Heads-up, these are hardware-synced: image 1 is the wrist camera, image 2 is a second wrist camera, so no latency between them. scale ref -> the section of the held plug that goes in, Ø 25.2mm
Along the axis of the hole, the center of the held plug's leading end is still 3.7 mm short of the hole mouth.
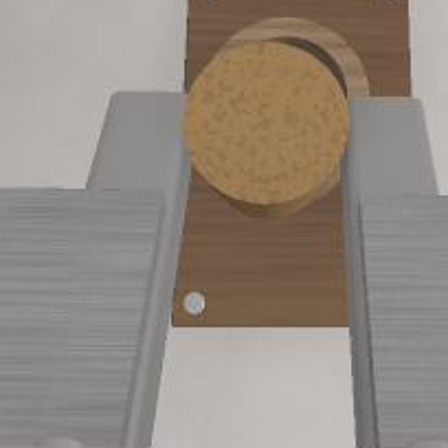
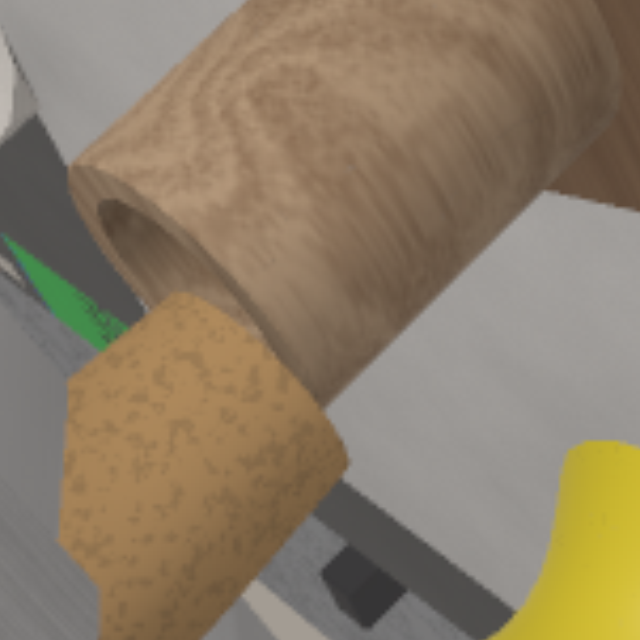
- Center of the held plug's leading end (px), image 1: (268,161)
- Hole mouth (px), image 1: (285,94)
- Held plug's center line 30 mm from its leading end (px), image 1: (266,124)
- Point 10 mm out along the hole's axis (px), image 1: (286,80)
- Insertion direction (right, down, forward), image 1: [-0.04, 0.30, 0.95]
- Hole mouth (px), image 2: (188,296)
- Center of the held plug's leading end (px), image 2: (257,383)
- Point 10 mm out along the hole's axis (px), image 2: (117,365)
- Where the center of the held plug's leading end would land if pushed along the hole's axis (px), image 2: (285,355)
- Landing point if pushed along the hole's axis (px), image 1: (268,164)
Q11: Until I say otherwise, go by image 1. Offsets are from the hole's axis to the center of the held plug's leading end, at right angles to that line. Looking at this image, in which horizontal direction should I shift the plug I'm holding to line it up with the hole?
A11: To the right.
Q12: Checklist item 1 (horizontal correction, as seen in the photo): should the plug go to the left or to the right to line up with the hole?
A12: Right
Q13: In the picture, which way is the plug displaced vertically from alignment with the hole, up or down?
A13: Down
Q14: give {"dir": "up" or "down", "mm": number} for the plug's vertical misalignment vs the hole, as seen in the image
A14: {"dir": "down", "mm": 14.9}
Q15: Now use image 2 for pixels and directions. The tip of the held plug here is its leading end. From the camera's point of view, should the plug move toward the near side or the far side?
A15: Toward the far side.
